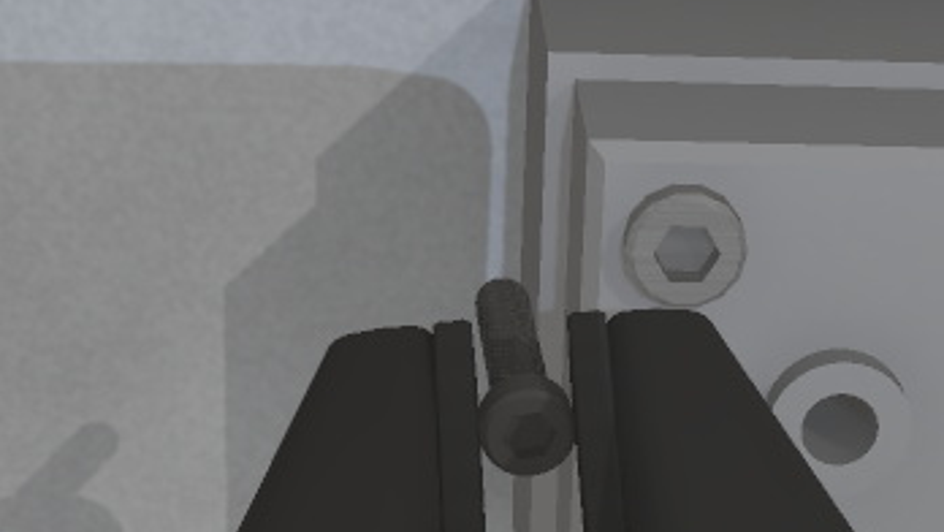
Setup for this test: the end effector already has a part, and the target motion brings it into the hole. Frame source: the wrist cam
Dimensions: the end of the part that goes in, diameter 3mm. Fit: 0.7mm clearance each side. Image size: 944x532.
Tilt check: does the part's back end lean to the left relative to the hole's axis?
No

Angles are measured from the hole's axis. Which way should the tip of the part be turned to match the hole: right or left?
Right

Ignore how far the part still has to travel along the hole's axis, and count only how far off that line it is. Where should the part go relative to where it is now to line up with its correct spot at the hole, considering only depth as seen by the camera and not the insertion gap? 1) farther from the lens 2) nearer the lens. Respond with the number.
1

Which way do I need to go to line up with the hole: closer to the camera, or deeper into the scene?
Deeper into the scene.

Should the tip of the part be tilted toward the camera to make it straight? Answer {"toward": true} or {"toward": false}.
{"toward": false}
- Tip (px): [501, 301]
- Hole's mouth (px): [839, 429]
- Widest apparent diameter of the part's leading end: 56 px
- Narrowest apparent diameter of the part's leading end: 51 px
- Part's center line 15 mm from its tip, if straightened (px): [513, 415]
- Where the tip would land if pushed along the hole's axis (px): [500, 283]
